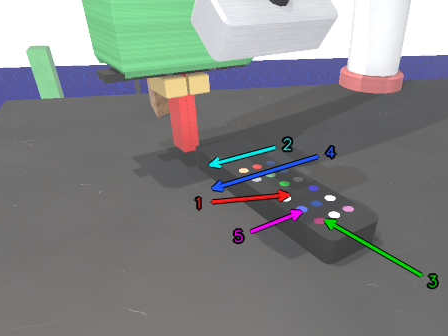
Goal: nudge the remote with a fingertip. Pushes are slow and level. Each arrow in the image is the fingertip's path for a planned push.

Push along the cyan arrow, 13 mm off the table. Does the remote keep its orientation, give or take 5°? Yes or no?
No
